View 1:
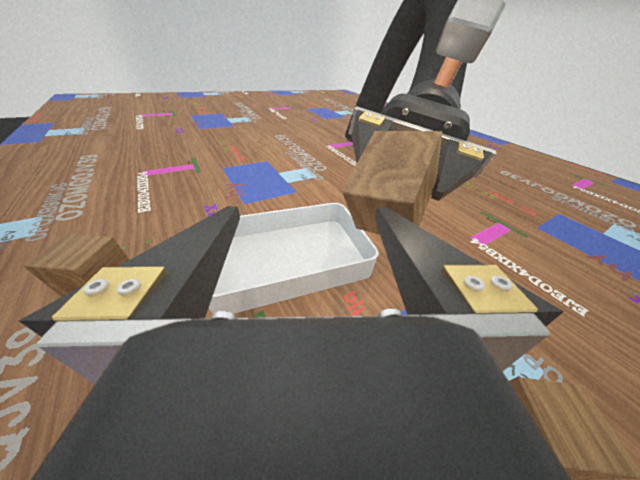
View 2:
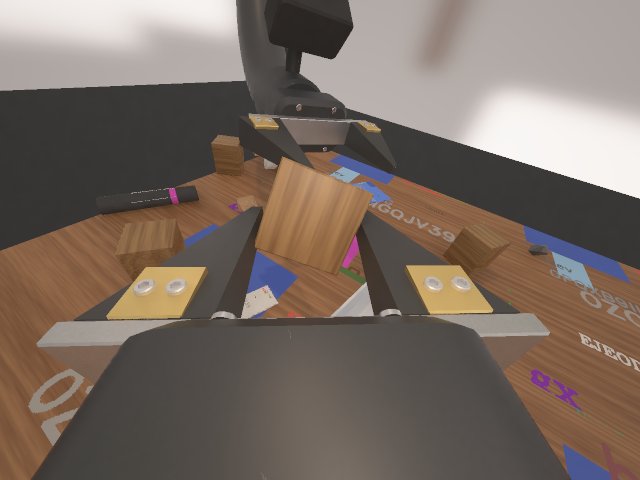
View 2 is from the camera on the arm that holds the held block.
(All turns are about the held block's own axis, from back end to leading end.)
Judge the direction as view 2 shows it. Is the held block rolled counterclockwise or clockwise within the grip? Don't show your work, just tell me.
Clockwise
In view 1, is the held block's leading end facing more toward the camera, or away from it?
Toward
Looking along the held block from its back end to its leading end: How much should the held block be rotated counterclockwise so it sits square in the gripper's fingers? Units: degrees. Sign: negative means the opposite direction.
20
